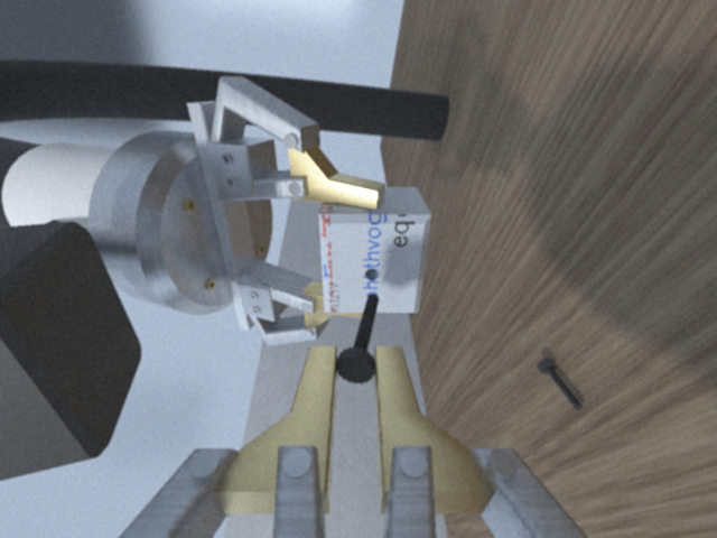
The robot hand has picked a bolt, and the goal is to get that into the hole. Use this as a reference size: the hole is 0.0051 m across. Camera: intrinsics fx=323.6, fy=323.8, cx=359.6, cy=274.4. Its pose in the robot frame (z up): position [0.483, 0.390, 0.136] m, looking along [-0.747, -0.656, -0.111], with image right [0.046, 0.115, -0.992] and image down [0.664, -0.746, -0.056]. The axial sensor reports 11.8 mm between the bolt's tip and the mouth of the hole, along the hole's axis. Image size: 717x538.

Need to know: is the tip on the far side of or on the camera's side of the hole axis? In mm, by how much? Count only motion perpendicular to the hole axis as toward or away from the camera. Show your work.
Tip at [373, 298], hole at [372, 274]
Gap along the axis ≈ 11.8 mm
Pushed straight in, it lands at [371, 278]
Its miss has a component of 4.2 px away from the camera
Scale that way ≈ 2.44 px/mm
Offset = 4.2 / 2.44 = 1.7 mm
Final answer: far side, 1.7 mm

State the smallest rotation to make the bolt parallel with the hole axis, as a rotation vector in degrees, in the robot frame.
[-2, 11, 2]

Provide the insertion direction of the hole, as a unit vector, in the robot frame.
[-0.98, -0.18, -0.06]

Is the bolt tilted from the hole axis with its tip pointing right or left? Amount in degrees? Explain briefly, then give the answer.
Tip at [373, 298]
30 mm back along its center line: [354, 369]
If it were straight, that would be at [378, 370]
The difference has a component of 23.7 px left
At about 4.15 px/mm, that's 23.7 / 4.15 = 5.7 mm
Its tail end leans asin(5.7 / 30) = 11° that way, so its tip points right
Final answer: right, 11°

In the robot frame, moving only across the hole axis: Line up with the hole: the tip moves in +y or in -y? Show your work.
Move right ≈ 0.2 mm, along [0.02, 0.19, -0.98]
Move away from the camera ≈ -1.7 mm, along [0.18, -0.97, -0.19]
y: 0.2 × 0.19 + -1.7 × -0.97 = 1.7 mm
Final answer: +y

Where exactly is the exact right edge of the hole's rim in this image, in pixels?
[379, 274]

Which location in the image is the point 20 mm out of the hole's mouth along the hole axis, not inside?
[374, 309]

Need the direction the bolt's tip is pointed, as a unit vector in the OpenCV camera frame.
[0.18, -0.52, 0.84]

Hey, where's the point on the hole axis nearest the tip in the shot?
[373, 293]
